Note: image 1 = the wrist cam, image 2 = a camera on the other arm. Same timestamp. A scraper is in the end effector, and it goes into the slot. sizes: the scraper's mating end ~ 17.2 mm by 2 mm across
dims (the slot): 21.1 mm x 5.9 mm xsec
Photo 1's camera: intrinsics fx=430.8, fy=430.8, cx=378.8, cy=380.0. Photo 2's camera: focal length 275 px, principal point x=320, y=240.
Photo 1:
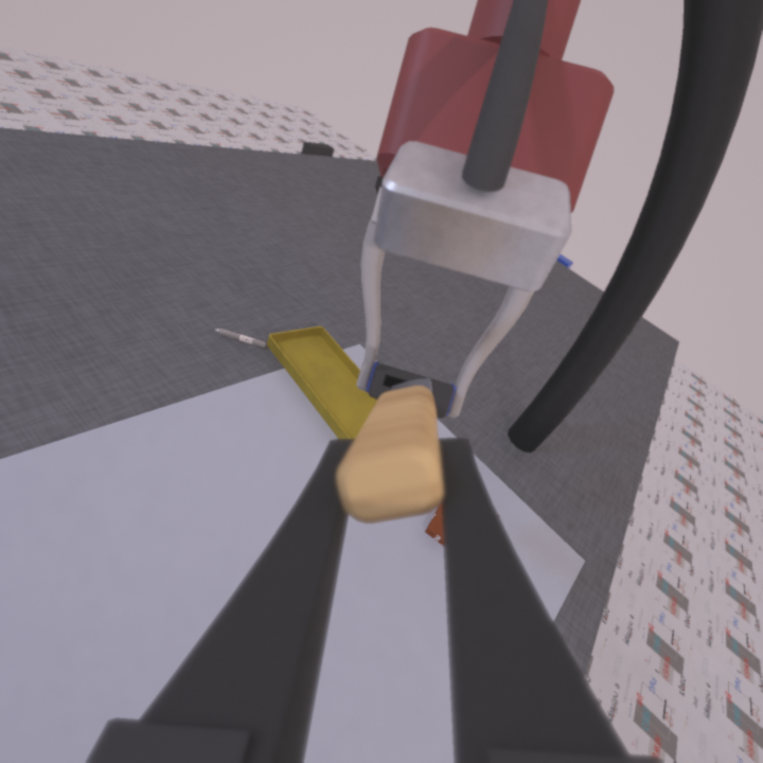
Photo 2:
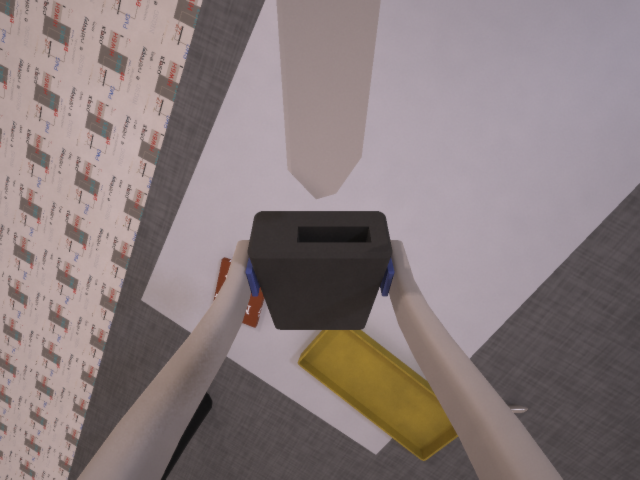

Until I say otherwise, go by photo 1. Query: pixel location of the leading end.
x=412, y=381

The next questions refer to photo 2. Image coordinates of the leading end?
x=325, y=195

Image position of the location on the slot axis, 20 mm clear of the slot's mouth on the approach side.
x=337, y=180

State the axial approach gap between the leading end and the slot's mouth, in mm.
17.6 mm

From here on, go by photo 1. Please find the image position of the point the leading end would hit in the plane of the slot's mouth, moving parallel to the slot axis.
x=410, y=382

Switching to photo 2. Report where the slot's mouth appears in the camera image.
x=333, y=234

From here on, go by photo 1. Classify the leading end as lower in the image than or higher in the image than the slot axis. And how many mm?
Higher, 1.5 mm

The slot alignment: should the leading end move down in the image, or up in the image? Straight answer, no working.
Down

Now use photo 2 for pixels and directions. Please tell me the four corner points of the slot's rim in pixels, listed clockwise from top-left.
x=297, y=226, x=369, y=226, x=371, y=242, x=296, y=242

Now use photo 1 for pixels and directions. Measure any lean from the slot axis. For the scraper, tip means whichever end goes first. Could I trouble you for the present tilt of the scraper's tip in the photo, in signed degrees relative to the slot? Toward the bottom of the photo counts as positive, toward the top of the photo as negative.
-11°

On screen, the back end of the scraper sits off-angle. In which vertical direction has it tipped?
Down

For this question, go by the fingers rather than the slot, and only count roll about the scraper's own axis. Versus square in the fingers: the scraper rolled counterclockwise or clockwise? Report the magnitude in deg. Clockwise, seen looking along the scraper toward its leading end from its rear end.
Counterclockwise, 11 degrees

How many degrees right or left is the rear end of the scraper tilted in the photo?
4° left.

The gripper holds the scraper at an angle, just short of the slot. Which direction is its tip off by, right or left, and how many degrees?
Right, 4 degrees

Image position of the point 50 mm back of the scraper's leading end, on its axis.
x=407, y=404

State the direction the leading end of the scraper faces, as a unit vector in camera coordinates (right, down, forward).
[0.11, -0.16, 0.98]

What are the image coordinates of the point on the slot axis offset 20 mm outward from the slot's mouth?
x=405, y=384

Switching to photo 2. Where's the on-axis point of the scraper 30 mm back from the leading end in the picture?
x=330, y=35

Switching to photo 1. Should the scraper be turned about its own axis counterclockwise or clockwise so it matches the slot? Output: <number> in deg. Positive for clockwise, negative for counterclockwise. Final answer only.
29

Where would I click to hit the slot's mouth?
x=404, y=385

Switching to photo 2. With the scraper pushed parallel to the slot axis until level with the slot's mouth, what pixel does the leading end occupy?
x=324, y=240

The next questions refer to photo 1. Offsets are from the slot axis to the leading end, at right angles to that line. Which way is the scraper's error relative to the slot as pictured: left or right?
Right

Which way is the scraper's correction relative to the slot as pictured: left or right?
Left
